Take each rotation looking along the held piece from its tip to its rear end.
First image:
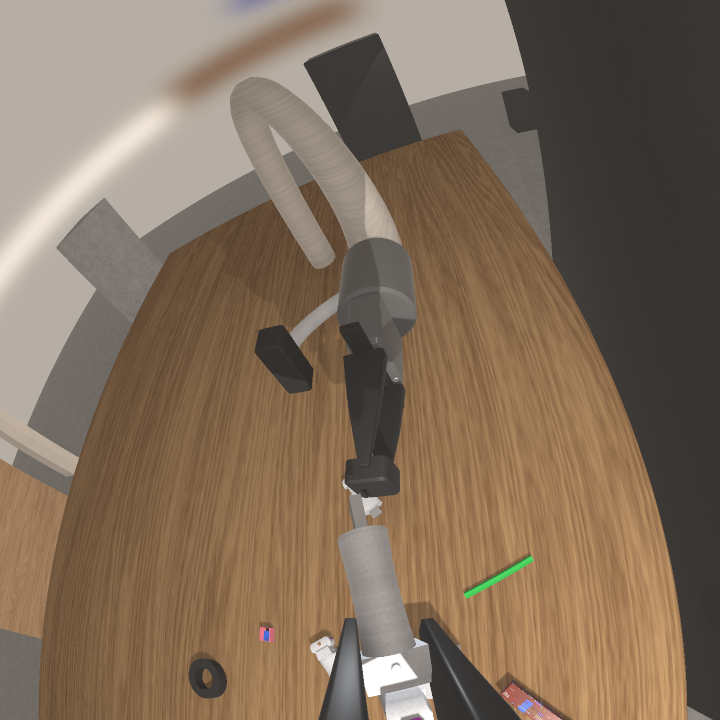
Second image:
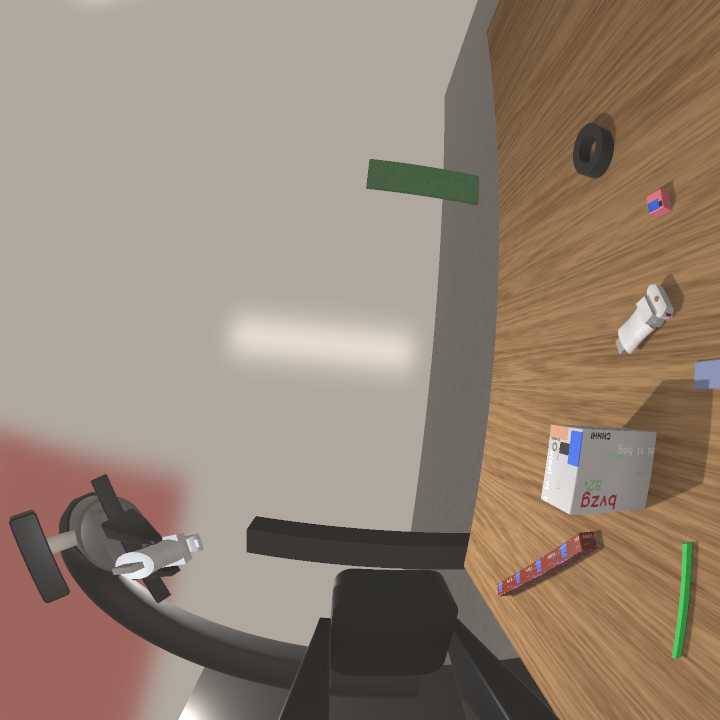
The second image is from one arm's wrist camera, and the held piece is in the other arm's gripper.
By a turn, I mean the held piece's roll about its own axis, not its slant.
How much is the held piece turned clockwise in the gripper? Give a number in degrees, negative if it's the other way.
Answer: 4
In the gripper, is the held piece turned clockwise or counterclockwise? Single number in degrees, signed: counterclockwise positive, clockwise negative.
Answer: -4
